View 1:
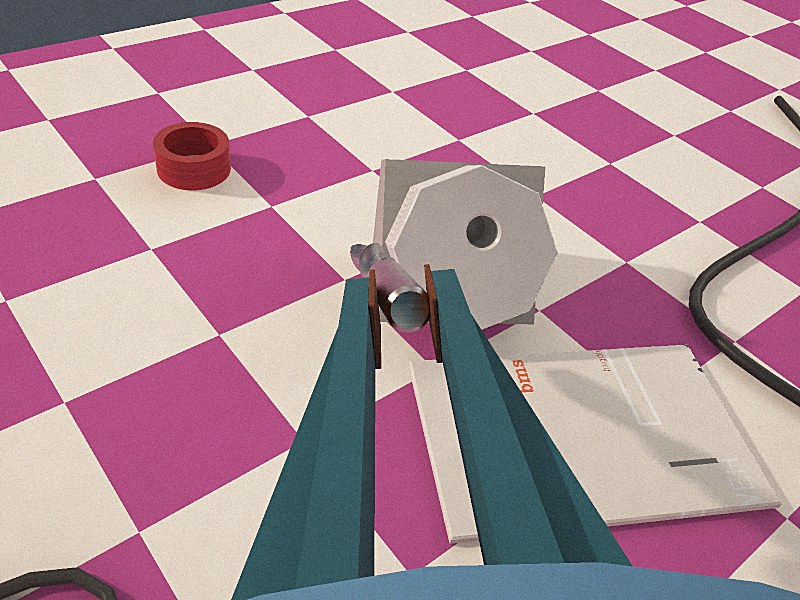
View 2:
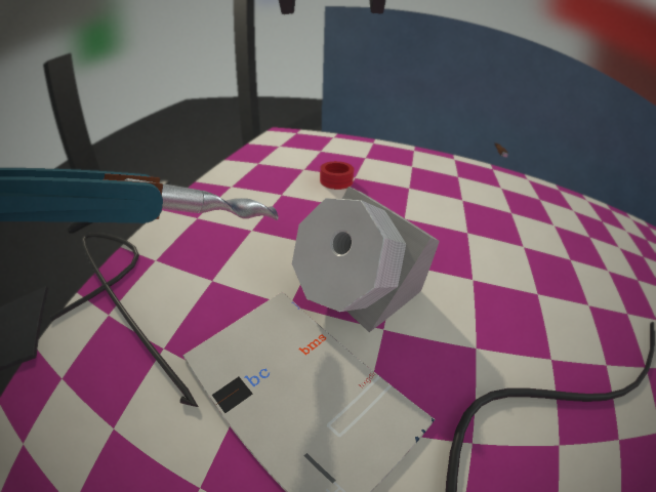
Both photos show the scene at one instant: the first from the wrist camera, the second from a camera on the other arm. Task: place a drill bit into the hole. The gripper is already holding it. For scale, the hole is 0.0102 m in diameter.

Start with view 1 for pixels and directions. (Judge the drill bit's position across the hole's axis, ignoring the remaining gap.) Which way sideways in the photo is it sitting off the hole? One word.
left
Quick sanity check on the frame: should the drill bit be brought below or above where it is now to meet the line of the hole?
Above
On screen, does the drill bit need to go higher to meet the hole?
Yes
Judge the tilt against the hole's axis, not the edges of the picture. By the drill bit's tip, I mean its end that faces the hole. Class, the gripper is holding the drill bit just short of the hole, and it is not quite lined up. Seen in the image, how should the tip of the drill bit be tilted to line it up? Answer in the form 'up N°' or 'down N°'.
down 3°
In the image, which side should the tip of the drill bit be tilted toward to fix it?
Right
